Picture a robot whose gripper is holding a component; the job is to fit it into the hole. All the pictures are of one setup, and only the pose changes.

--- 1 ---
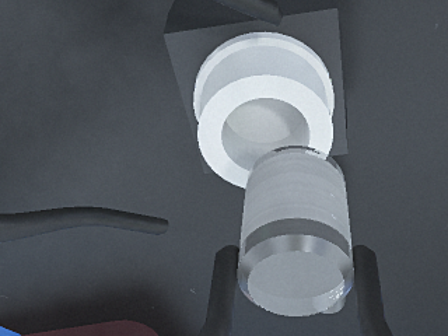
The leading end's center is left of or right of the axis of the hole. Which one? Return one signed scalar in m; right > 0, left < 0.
0.006
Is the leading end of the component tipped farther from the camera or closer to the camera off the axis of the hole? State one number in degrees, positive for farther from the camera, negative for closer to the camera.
1

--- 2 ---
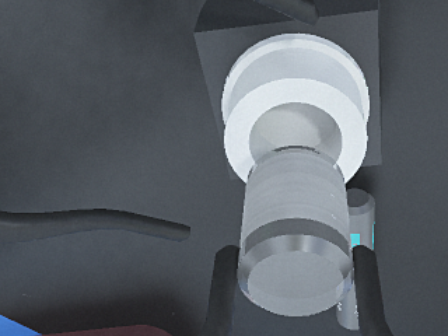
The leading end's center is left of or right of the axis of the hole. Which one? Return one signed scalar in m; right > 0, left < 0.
0.000
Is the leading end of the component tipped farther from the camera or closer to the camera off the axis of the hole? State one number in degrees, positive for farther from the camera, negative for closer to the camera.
0

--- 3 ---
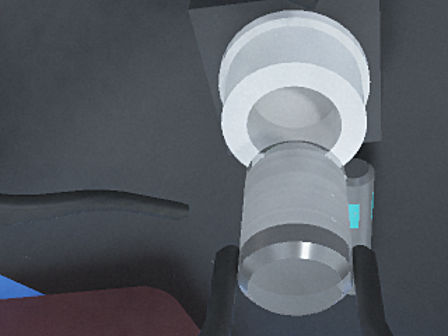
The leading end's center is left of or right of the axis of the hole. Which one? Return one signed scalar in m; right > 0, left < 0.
0.000
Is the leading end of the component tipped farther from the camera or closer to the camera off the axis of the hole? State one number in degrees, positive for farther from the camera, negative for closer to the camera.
0

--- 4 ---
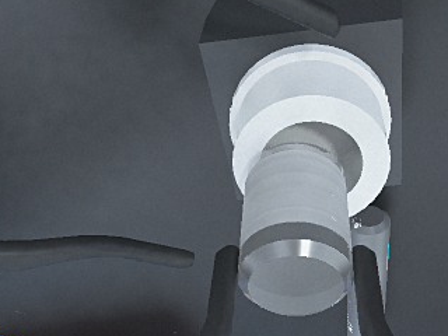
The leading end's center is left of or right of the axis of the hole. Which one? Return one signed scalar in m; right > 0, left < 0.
-0.004
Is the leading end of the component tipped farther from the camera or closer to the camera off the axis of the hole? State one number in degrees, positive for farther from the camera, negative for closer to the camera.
-4

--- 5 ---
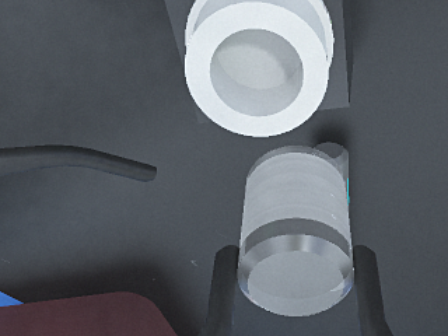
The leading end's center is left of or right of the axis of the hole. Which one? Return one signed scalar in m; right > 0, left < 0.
0.010
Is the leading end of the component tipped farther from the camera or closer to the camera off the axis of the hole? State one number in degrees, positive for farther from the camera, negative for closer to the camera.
0

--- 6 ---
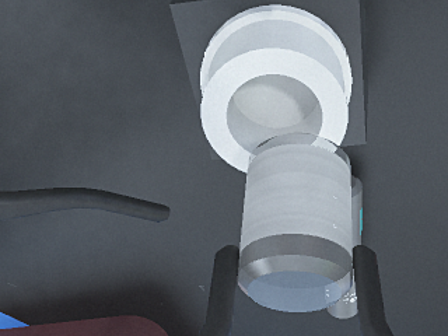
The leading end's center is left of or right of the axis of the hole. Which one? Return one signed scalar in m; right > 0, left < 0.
0.006
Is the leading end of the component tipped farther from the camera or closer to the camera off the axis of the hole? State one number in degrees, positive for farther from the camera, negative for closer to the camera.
-16

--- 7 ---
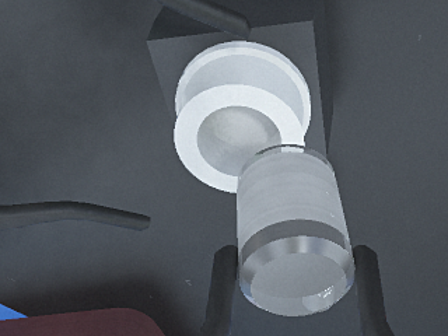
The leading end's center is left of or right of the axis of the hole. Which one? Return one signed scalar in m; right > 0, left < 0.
0.012
